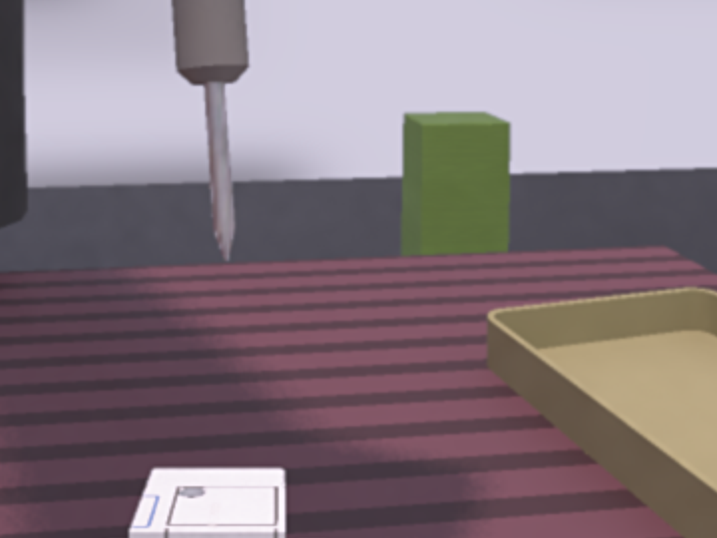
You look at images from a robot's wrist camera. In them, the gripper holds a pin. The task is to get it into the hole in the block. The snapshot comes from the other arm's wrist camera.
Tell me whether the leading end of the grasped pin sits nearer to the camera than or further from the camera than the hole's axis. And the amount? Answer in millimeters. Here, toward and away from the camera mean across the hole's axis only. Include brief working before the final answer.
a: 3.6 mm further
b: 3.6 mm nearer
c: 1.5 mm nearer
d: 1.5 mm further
Tip at (226,260), hole at (192,491)
Gap along the axis ≈ 28.8 mm
Pushed straight in, it lands at (225,479)
Its miss has a component of 11.0 px further from the camera
Scale that way ≈ 3.09 px/mm
Offset = 11.0 / 3.09 = 3.6 mm
So: a

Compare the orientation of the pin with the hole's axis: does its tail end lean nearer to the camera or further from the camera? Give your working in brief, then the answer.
If it were straight, the pin would be seen about 82° from end-on
It's seen about 83° from end-on
Its tail end leans 83 - 82 = 1° further from the camera, so its tip points nearer to the camera
So: Further

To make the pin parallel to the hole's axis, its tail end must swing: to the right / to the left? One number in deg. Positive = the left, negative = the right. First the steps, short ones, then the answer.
Tip at (226,260)
30 mm back along its center line: (211,41)
If it were straight, that would be at (227,40)
The difference has a component of 16.2 px to the left
At about 7.26 px/mm, that's 16.2 / 7.26 = 2.2 mm
Its tail end leans asin(2.2 / 30) = 4° that way, so its tip points to the right
So: -4
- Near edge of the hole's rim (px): (191,497)
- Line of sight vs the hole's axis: 68°
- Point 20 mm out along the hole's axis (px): (193,333)
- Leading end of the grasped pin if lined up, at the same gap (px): (193,265)
